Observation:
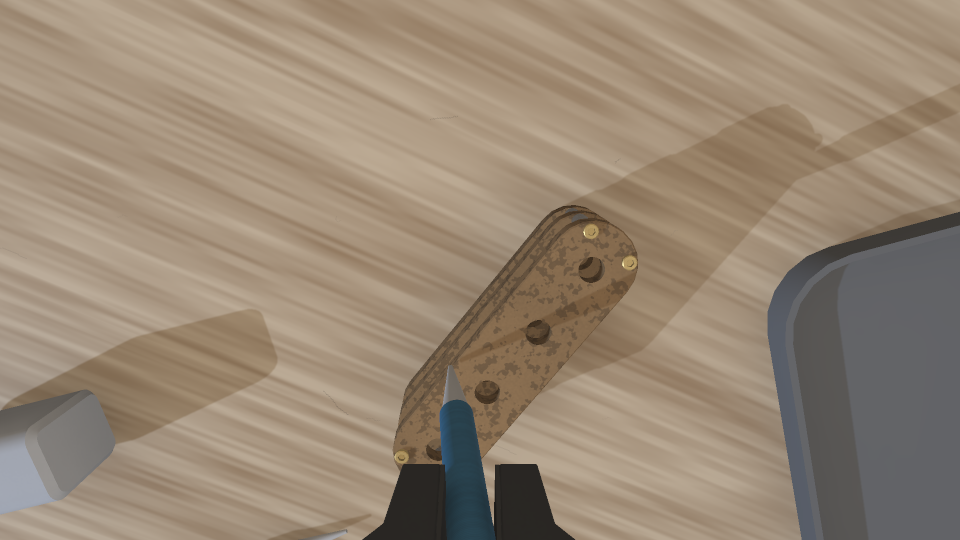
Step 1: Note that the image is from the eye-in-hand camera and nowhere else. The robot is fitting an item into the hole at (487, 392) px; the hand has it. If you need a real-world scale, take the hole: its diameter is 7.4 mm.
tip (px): [450, 367]
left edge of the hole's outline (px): [474, 392]
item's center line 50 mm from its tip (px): [462, 463]
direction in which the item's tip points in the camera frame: [-0.09, -0.23, 0.97]
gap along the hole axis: 2 mm
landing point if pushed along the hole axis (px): [450, 364]
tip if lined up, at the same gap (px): [487, 394]
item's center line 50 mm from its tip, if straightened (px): [446, 464]

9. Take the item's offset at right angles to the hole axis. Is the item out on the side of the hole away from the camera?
No

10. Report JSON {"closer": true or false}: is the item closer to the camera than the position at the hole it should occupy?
{"closer": true}

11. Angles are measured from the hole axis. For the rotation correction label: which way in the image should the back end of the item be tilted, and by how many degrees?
Left, 4°

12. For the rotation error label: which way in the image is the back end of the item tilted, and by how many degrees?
Right, 4°
